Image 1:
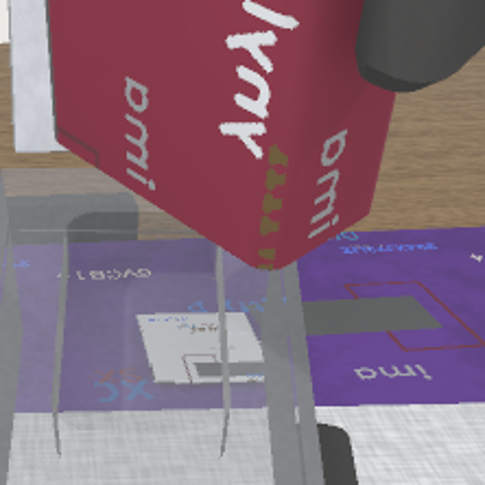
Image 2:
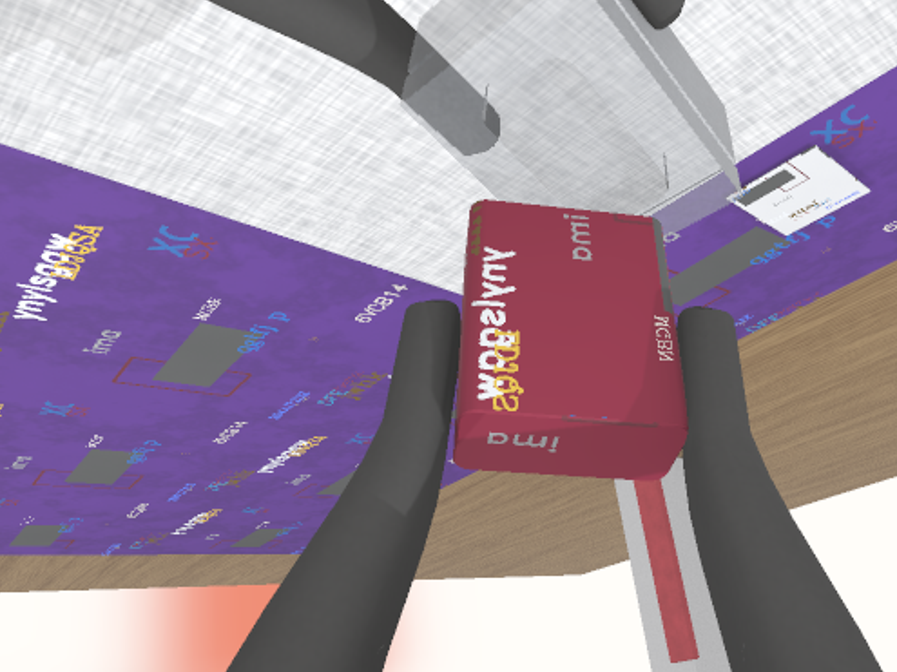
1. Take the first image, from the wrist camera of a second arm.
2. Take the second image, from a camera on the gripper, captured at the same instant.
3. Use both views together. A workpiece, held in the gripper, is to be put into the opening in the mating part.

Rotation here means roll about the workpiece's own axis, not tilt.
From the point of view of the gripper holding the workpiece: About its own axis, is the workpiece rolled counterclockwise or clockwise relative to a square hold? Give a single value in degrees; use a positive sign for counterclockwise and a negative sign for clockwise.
-9.1

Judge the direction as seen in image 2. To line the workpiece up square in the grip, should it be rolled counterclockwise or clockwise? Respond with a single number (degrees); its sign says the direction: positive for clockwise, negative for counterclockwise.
-9.1

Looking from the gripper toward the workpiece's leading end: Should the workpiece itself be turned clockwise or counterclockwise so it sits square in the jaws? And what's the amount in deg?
Counterclockwise, 9.1°
